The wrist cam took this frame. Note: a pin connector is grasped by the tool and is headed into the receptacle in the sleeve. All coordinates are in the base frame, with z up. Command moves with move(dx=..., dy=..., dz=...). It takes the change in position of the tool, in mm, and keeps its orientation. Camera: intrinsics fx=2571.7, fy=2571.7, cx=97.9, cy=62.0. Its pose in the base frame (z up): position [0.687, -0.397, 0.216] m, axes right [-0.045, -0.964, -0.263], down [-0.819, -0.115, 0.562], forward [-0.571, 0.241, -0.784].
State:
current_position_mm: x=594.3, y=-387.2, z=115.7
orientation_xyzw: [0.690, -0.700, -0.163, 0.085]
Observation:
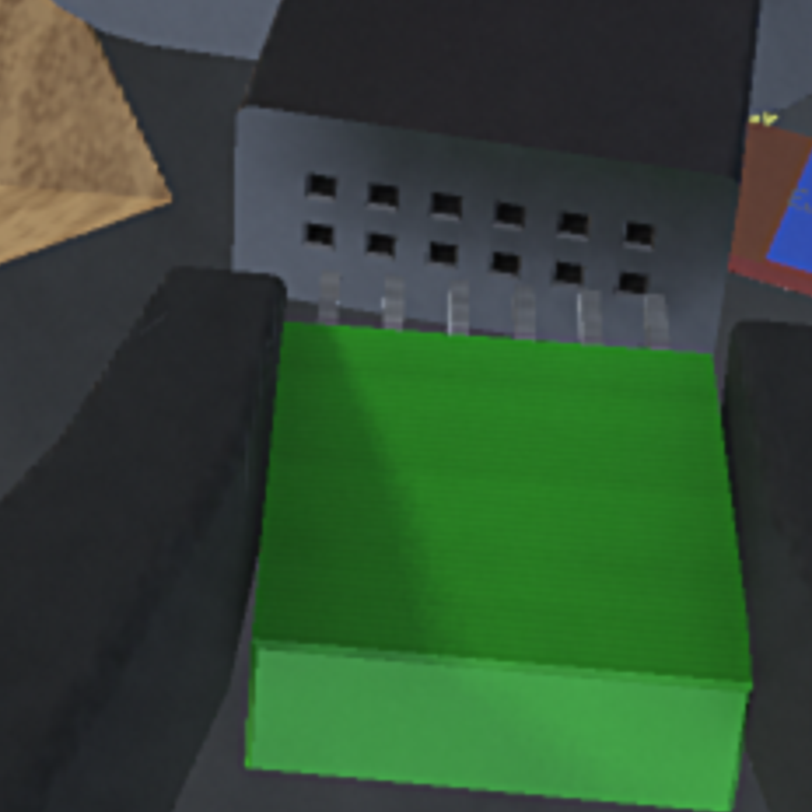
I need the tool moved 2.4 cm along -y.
move(dx=0.0, dy=-24.0, dz=0.0)
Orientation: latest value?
[0.690, -0.700, -0.163, 0.085]
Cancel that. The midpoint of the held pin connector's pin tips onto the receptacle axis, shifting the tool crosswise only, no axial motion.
move(dx=2.9, dy=1.3, dz=0.0)
